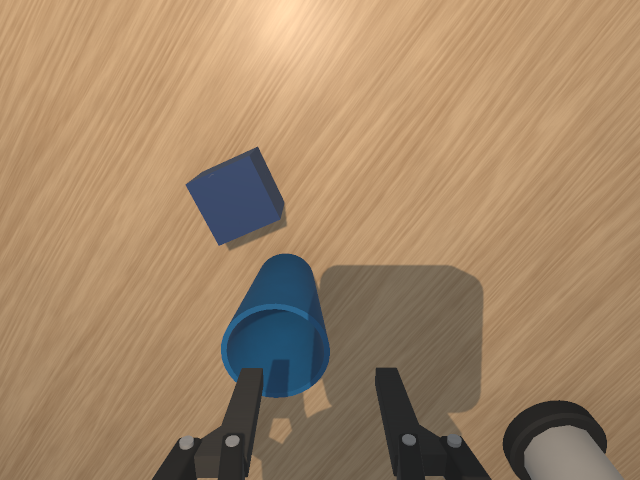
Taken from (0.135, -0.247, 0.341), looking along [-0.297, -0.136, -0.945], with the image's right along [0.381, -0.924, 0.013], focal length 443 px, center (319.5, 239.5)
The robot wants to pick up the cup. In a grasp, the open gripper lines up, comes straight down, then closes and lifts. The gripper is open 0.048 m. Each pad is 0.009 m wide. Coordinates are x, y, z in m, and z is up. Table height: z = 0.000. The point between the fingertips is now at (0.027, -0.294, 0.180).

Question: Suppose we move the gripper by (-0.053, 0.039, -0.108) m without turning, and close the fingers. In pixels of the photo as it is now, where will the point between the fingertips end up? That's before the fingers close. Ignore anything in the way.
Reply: (234, 321)

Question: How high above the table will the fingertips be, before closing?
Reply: 0.071 m

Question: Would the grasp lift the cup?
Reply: Yes

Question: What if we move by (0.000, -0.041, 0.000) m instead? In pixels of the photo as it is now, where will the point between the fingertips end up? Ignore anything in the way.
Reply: (405, 406)

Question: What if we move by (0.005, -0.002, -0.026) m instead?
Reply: (327, 336)

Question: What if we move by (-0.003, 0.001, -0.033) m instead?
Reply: (313, 340)

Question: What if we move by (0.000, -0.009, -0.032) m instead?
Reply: (336, 342)
